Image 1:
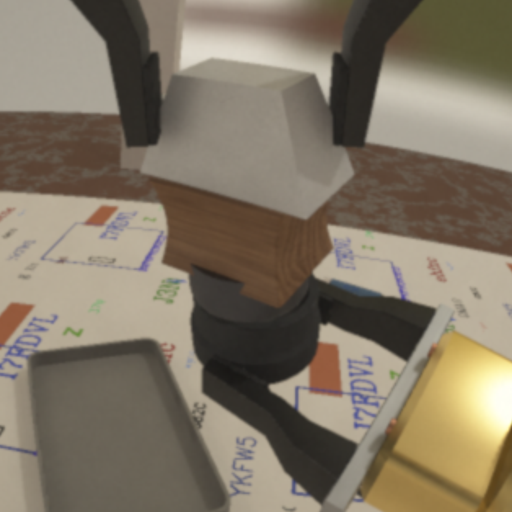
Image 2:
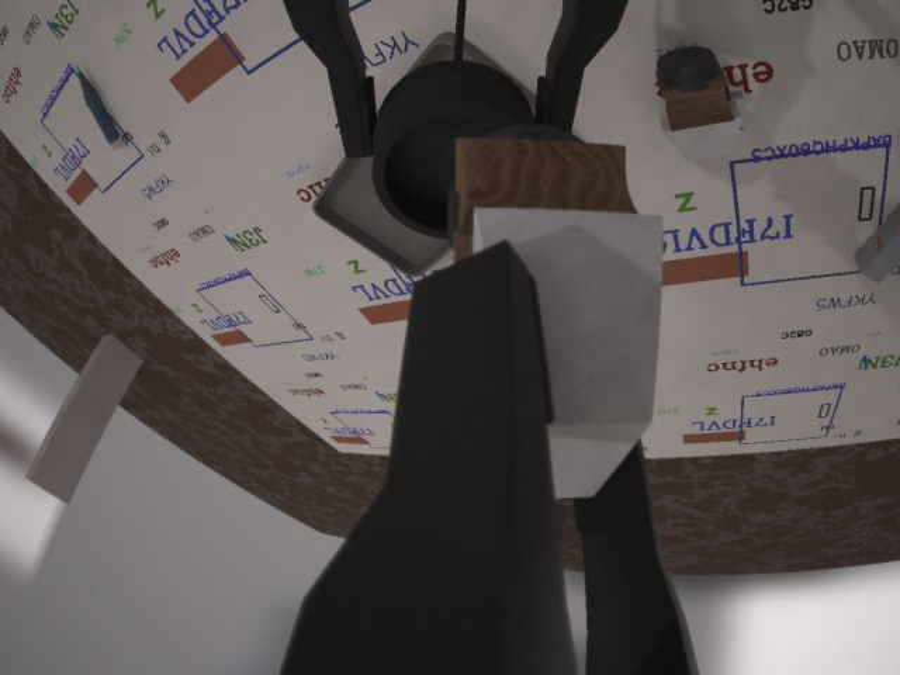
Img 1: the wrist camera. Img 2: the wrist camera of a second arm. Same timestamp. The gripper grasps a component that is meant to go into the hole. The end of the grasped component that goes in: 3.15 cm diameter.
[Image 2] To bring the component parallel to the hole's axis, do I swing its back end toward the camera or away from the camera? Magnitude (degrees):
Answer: Toward, 1.4°
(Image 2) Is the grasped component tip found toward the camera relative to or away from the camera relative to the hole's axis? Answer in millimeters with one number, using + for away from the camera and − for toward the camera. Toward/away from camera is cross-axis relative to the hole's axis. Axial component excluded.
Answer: -5.2
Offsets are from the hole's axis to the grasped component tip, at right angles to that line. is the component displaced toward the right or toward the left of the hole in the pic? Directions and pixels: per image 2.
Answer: toward the right
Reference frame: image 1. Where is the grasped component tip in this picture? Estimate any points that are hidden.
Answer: (249, 284)
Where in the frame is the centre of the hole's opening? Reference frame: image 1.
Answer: (255, 285)
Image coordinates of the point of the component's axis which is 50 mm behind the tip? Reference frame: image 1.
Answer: (243, 103)
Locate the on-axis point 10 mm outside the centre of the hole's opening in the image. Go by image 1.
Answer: (255, 258)
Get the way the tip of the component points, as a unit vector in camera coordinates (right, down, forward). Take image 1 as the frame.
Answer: [0.02, 0.70, 0.71]
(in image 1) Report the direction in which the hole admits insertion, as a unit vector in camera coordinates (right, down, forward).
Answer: [0.00, 0.69, 0.72]
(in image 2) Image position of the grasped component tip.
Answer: (527, 188)
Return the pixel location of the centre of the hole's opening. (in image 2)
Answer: (455, 178)
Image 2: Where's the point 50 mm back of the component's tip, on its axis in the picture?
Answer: (559, 418)
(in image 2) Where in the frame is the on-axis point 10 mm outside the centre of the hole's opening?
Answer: (455, 204)
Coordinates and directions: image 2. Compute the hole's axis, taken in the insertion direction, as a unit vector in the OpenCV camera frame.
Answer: [0.00, -0.79, 0.61]
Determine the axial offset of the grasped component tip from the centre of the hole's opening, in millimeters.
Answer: 13.3 mm
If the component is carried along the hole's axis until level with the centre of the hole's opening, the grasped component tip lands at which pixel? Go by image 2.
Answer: (520, 153)
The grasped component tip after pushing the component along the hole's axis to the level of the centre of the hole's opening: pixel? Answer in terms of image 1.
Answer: (249, 321)
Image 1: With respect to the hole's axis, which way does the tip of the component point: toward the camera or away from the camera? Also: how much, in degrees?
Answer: Toward, 1.0°
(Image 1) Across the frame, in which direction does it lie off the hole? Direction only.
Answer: left
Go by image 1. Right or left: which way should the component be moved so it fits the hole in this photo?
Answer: right
